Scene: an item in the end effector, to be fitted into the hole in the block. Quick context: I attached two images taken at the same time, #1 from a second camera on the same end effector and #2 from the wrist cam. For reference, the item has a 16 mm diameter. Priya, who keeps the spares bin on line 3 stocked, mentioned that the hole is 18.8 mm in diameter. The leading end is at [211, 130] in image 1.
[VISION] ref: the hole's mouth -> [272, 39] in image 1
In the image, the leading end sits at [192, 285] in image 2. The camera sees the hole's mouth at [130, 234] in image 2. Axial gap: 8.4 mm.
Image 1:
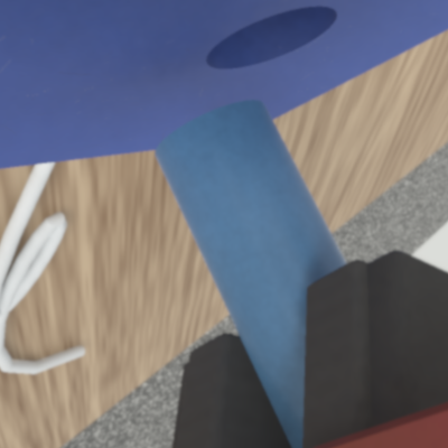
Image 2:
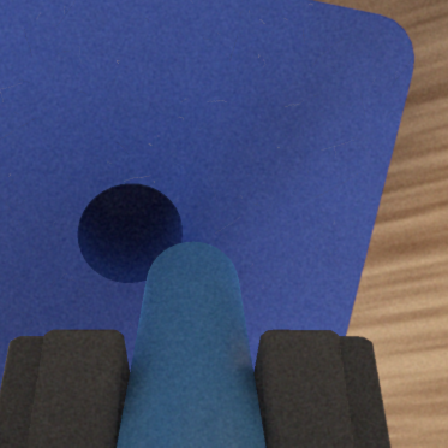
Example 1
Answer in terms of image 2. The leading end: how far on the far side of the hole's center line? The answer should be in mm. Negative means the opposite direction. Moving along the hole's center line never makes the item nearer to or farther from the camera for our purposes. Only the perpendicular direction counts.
9

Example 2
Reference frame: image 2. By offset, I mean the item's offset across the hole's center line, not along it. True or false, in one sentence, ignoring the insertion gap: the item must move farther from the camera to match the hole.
False, it must not move farther from the camera.

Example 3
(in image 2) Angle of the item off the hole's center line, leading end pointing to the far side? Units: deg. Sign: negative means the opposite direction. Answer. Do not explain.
2.0
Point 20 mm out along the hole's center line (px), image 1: [326, 176]
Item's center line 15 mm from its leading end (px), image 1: [260, 230]
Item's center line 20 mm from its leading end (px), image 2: [192, 342]
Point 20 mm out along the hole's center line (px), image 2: [136, 278]
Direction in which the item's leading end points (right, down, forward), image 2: [-0.02, -0.22, 0.98]
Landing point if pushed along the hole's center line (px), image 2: [186, 267]
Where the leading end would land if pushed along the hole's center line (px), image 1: [190, 74]

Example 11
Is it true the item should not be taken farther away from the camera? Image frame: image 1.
Yes

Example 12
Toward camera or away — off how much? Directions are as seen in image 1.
2 mm away from the camera.
